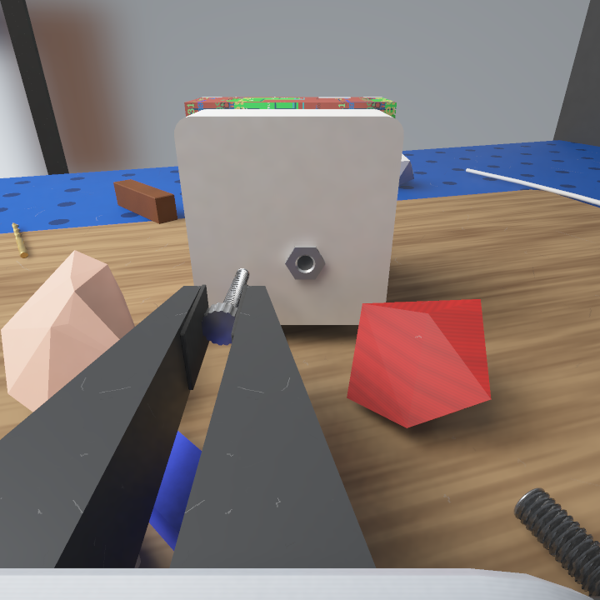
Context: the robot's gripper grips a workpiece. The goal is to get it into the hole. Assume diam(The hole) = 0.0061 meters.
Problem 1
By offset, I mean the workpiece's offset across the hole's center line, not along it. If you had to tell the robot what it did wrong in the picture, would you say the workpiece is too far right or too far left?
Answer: I'd say it's too far left.

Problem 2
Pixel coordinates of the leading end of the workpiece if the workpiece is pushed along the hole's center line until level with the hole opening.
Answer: (244, 269)

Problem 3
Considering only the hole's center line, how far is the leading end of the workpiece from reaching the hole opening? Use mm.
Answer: 3.9 mm

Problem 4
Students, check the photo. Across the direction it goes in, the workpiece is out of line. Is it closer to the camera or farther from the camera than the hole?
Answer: Farther

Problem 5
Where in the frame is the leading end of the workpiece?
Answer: (243, 274)

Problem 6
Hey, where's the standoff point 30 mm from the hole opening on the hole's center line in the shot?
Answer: (306, 303)

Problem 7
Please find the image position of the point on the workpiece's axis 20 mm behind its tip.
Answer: (232, 300)

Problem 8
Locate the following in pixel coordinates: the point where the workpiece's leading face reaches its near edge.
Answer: (243, 268)

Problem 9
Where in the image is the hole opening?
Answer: (305, 263)

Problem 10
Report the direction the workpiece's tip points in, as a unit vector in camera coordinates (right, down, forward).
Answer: [0.05, -0.47, 0.88]

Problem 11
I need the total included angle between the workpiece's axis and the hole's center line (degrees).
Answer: 3
